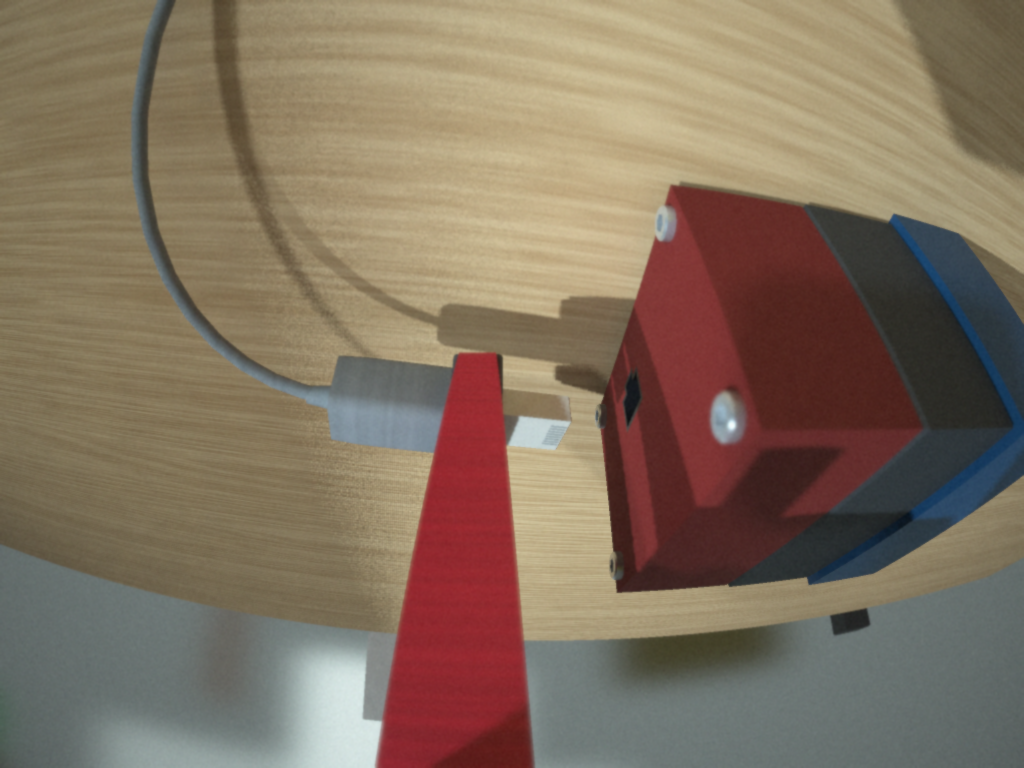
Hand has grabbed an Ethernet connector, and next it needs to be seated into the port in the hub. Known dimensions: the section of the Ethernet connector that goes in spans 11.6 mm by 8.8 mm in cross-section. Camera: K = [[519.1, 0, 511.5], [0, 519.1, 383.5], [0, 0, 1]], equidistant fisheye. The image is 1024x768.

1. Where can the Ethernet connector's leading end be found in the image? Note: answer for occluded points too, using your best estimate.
(562, 423)

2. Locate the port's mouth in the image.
(632, 400)

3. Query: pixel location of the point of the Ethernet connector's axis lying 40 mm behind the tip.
(378, 403)

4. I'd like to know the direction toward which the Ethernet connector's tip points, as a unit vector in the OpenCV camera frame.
[0.98, 0.12, 0.18]

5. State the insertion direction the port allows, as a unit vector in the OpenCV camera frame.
[1.00, 0.03, 0.05]

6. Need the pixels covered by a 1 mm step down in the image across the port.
4.4

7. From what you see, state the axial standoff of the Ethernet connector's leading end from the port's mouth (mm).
15.9 mm

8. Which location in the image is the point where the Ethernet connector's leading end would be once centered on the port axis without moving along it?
(563, 398)

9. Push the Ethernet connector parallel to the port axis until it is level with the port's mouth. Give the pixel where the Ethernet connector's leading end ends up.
(632, 425)

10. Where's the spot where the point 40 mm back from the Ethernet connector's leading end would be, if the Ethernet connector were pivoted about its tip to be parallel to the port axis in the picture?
(381, 417)

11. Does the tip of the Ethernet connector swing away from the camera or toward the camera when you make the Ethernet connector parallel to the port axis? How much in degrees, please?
Toward, 8°

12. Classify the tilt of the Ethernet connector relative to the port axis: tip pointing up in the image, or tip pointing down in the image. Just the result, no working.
Down

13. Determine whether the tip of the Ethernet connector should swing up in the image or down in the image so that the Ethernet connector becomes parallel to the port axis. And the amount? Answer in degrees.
Up, 5°

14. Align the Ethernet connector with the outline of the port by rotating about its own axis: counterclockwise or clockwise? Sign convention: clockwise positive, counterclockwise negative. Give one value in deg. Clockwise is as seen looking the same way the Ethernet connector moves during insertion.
1

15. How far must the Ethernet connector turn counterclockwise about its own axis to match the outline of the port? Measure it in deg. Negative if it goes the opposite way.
-1

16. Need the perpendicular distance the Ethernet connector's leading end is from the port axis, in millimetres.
5.7 mm
